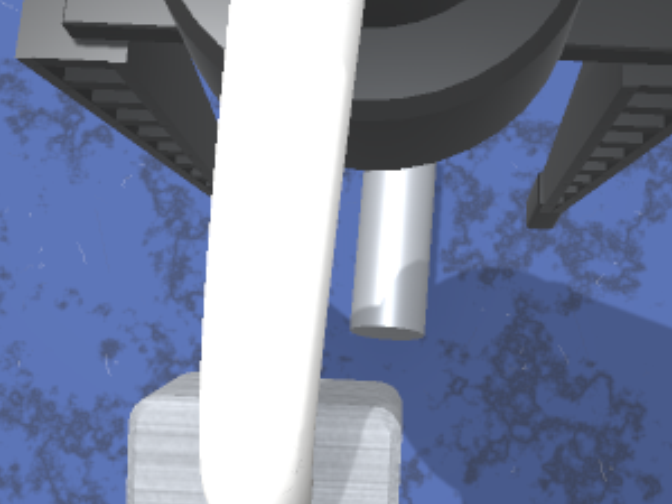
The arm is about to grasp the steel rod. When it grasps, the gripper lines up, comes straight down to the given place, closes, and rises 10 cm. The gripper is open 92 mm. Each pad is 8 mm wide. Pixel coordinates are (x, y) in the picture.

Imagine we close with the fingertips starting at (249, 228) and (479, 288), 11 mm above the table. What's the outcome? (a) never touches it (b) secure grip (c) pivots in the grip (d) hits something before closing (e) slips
b
